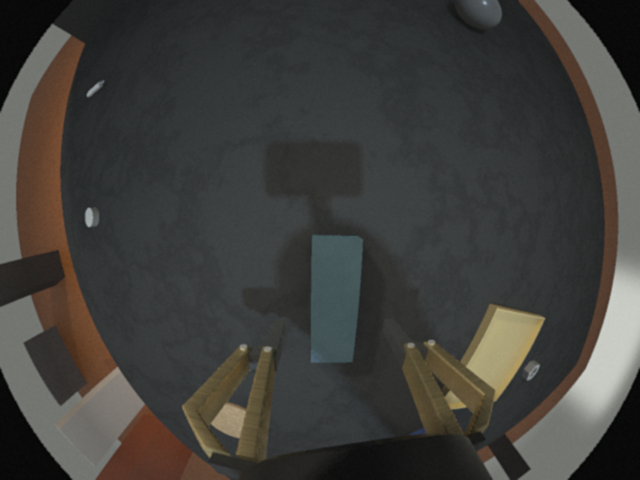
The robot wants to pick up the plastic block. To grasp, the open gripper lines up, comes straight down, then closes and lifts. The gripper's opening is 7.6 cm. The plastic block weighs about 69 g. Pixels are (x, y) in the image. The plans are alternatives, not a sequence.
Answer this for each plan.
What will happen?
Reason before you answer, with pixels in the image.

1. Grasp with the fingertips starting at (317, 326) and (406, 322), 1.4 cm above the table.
Way in: a finger hits the plastic block at (310, 336).
Answer: A finger hits the plastic block on the way in.

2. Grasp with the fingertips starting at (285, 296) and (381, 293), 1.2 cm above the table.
Way in: clear.
The fingers overlap it by 0.8 cm from their tips.
Width at the pads: 3.5 cm
Once gripped, the pads press on it head-on.
Weight: about 69 g
Center of mass: (333, 303), 0.7 cm horizontally from the middle of where it's gripped
The pads can hold that.
Answer: It's held firmly, and lifts cleanly.

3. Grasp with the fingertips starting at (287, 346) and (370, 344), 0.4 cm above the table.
Way in: clear.
The fingers overlap it by 1.6 cm from their tips.
Width at the pads: 3.6 cm
Once gripped, the pads press on it head-on.
Weight: about 69 g
Center of mass: (333, 303), 4.9 cm horizontally from the middle of where it's gripped
The pads can hold that.
Answer: It's held firmly, and lifts cleanly.
